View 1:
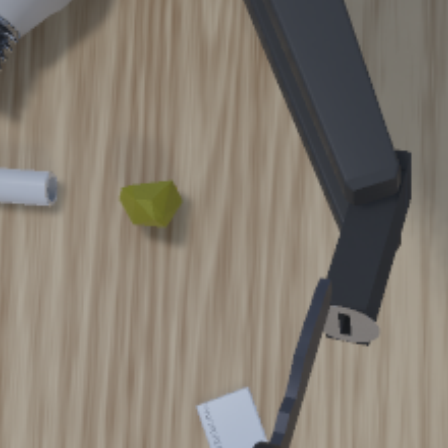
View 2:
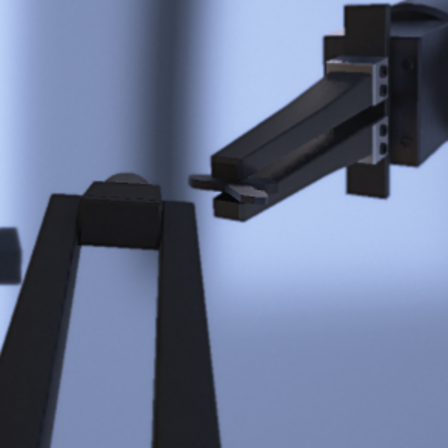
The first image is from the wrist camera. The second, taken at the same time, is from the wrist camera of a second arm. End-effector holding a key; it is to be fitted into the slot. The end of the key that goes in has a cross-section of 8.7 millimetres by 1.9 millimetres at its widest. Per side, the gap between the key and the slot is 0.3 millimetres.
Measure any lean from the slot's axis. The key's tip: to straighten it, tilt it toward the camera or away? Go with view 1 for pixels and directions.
Away, by 3°.
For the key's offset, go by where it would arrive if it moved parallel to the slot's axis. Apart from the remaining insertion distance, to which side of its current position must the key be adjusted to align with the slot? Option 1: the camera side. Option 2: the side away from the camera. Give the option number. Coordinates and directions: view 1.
2
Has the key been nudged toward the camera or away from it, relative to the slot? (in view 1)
Toward it
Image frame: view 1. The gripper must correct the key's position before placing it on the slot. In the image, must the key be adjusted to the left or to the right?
To the right
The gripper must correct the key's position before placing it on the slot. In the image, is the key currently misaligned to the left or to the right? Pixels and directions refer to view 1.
To the left
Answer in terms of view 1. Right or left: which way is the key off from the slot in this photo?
It's off to the left.
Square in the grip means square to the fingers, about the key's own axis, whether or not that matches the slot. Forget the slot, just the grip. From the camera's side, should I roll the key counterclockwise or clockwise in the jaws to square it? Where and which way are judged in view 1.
clockwise
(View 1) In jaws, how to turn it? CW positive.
+8°
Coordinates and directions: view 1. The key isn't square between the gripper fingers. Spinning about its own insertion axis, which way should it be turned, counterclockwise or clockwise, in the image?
clockwise
